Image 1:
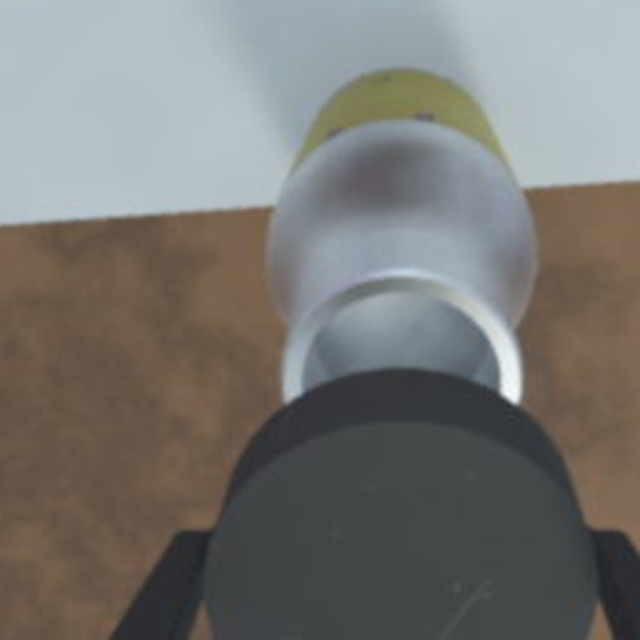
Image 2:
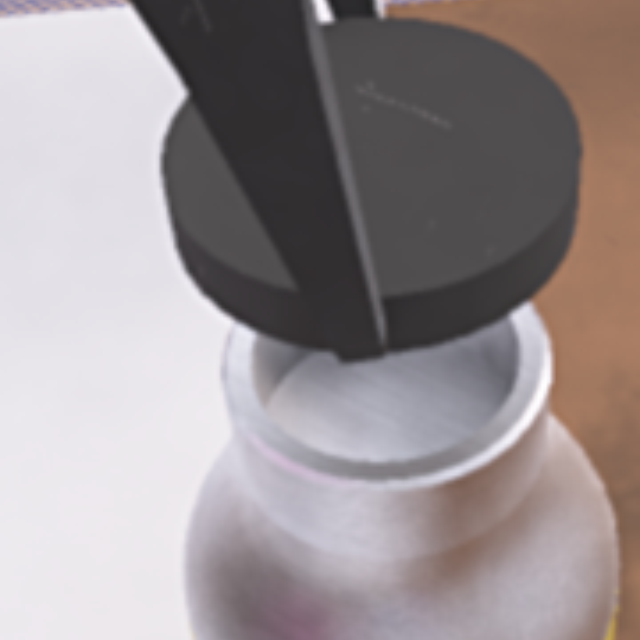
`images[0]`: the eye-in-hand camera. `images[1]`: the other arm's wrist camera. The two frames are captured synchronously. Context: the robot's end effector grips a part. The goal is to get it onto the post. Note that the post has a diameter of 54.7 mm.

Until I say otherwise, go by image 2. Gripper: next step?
It's lined up and straight, so push it straight on.
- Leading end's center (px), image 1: (400, 524)
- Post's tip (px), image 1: (401, 384)
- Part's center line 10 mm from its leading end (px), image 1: (400, 583)
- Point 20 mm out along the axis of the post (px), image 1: (401, 458)
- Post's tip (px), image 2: (385, 354)
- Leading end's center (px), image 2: (374, 205)
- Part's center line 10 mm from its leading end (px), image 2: (371, 153)
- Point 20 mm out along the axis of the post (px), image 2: (378, 268)
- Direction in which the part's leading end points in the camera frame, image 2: [0.04, 0.64, 0.77]
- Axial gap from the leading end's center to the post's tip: 34 mm
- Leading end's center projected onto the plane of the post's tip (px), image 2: (385, 355)
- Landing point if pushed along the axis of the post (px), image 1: (400, 385)
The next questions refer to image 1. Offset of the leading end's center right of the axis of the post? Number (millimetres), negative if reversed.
0
